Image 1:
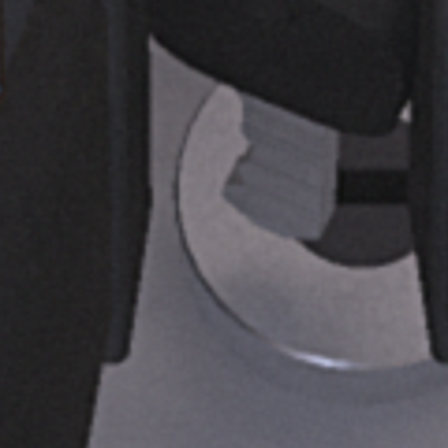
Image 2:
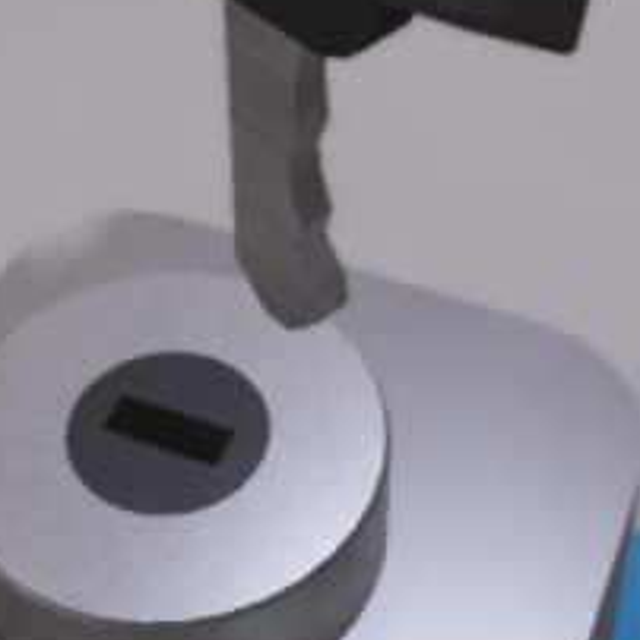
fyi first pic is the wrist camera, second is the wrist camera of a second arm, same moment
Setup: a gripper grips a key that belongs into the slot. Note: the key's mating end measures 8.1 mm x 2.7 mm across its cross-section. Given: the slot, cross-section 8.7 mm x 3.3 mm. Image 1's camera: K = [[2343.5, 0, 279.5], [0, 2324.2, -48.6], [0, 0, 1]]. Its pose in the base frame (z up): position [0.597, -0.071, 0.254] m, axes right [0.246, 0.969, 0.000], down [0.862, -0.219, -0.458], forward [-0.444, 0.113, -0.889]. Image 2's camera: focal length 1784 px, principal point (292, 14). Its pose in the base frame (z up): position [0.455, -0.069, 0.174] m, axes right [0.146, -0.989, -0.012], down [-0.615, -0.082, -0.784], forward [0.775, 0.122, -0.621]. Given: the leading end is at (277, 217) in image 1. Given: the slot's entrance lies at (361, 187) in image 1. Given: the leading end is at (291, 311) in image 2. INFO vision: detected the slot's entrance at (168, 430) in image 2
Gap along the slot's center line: 9 mm
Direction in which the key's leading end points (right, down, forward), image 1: [0.00, 0.46, 0.89]
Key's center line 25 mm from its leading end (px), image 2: (285, 18)
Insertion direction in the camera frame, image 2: [0.01, 0.78, 0.62]

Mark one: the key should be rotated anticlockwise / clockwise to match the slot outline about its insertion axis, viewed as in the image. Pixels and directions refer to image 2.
anticlockwise

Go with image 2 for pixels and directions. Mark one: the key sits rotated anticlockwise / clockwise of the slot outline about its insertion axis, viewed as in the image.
clockwise
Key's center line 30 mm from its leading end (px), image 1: (278, 55)
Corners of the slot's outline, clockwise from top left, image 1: (307, 168), (414, 168), (415, 206), (307, 206)
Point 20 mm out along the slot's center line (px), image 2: (150, 223)
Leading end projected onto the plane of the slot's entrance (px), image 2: (293, 396)
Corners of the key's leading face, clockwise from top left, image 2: (264, 311), (294, 291), (318, 310), (289, 331)

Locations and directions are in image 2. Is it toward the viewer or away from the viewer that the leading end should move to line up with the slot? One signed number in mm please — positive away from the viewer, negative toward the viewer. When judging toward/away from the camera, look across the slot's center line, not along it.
-2

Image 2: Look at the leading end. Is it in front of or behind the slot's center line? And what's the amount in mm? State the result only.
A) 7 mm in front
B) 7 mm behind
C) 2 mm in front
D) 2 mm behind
D
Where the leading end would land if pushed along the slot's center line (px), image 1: (277, 256)

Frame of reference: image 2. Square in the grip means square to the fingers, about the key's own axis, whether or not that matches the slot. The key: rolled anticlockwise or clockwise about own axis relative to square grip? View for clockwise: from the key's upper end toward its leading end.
Clockwise
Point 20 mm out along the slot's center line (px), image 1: (369, 88)
